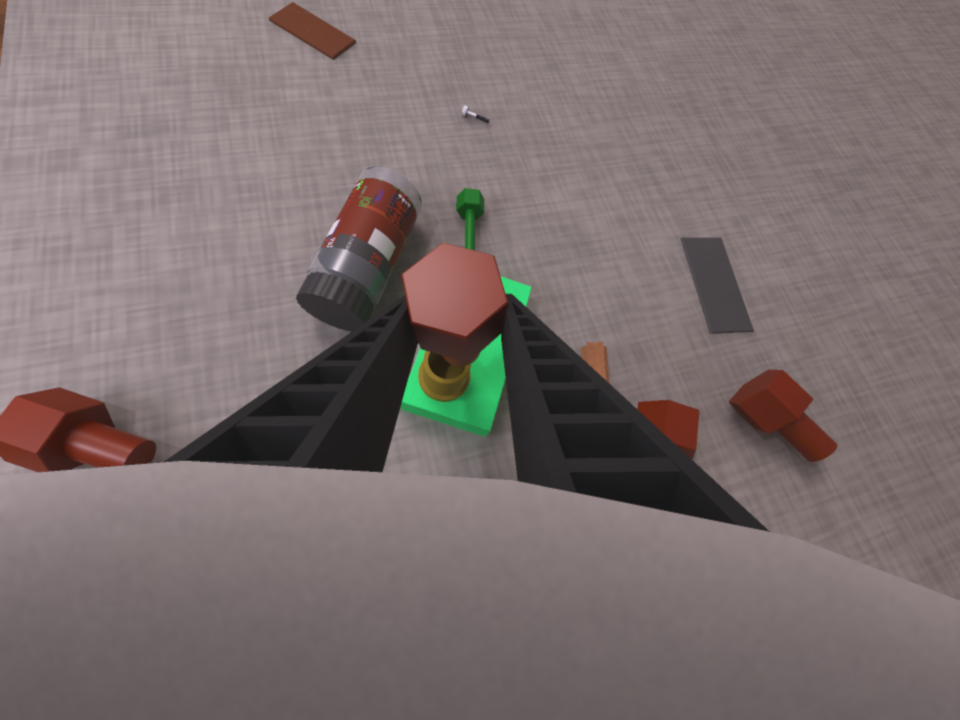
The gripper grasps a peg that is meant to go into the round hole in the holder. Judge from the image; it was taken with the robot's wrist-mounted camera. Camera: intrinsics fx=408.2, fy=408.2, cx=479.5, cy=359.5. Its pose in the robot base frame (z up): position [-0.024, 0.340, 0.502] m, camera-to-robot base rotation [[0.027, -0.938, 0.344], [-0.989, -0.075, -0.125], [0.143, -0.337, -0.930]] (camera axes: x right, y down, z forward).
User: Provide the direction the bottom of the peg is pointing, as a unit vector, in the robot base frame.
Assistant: [0.01, -0.14, -0.99]

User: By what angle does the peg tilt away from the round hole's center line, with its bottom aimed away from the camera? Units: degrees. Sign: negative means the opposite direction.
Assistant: 2

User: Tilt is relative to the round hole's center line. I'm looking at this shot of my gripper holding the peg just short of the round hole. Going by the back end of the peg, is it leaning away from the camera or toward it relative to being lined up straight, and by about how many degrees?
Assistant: Toward the camera, 2°

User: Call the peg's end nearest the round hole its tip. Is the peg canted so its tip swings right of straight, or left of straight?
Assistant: Right

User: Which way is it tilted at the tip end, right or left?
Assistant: right

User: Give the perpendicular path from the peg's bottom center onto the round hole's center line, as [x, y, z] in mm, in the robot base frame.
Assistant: [-0.6, 4.3, 0.0]

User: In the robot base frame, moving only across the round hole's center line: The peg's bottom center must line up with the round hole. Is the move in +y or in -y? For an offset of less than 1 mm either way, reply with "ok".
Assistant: +y

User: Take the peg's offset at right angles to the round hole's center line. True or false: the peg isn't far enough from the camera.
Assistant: False

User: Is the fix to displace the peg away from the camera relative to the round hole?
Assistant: No

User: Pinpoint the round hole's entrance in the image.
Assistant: [447, 360]

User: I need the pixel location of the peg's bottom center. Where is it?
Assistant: [460, 347]

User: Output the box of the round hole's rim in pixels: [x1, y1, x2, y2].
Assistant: [428, 342, 466, 379]

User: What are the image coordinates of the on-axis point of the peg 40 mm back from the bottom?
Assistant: [455, 298]

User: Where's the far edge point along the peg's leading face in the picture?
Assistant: [465, 328]

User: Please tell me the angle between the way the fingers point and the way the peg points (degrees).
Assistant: 45°

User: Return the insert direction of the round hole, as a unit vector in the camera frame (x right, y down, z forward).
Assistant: [-0.14, 0.34, 0.93]

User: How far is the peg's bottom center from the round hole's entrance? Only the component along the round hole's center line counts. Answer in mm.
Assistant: 15.4 mm

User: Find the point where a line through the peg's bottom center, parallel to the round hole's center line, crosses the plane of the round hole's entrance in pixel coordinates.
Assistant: [457, 360]

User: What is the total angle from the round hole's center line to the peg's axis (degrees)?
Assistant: 8°
